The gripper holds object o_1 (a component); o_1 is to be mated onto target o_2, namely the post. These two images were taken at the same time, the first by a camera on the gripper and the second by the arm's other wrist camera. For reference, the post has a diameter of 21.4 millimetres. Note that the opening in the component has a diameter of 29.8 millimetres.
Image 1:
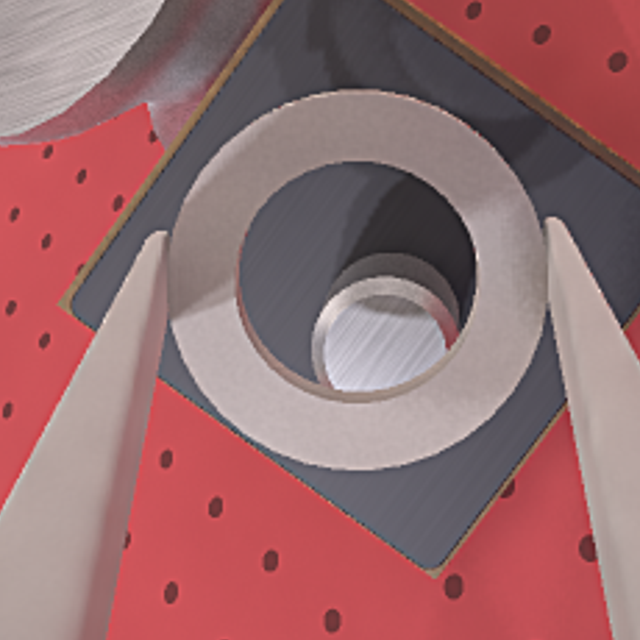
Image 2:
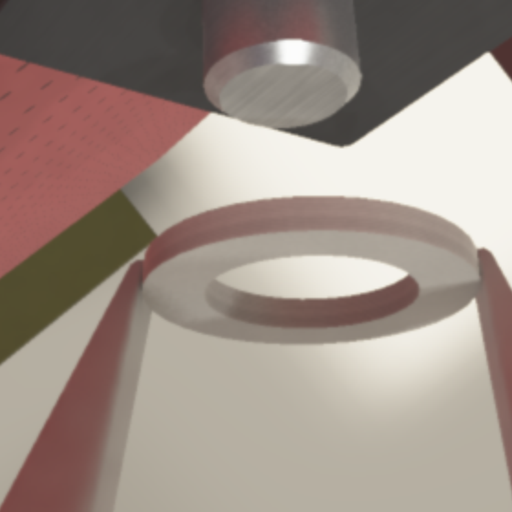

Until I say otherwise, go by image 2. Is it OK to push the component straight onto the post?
No. Tilt the component's rear end 3 deg right, pivoting on its leading end. Shift the component 15.7 mm towards the camera. Then guide it straight on.
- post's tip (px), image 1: [385, 354]
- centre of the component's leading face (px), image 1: [358, 274]
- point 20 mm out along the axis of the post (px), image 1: [376, 402]
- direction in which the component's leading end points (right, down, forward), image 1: [0.00, -0.06, 1.00]
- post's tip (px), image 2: [283, 97]
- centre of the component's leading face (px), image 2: [311, 263]
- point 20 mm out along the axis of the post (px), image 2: [292, 233]
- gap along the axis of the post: 18.1 mm
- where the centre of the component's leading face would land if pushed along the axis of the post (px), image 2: [303, 149]
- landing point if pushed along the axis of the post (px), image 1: [367, 245]
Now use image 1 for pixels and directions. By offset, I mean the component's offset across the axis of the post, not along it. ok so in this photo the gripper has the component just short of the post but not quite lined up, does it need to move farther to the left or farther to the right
farther to the right
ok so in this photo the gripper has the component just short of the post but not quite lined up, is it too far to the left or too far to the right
too far to the left
